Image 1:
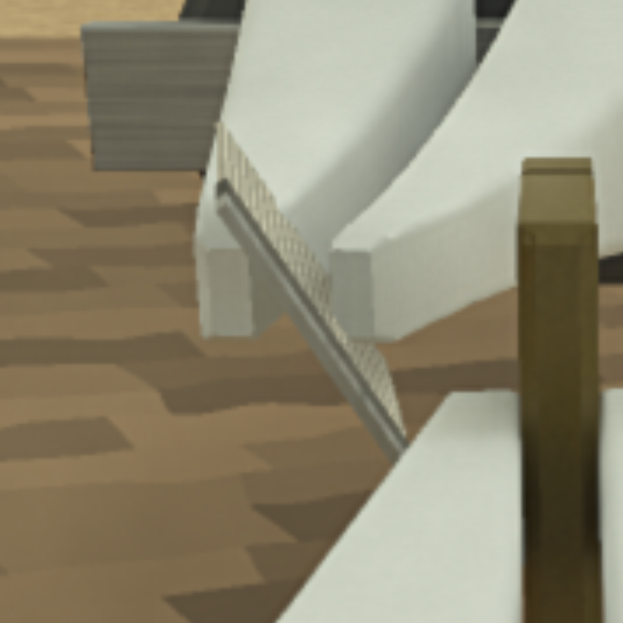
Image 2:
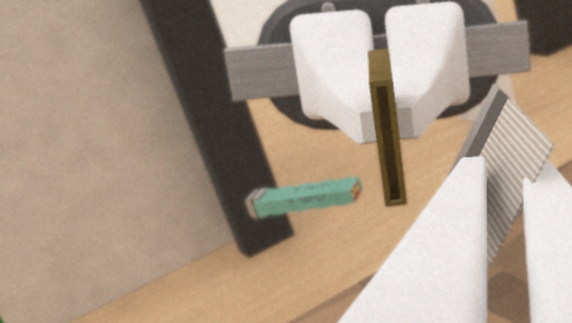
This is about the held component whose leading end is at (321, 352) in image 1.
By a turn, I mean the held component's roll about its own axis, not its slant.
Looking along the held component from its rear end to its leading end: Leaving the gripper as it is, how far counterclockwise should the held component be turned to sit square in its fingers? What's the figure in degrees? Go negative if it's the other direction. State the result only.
30
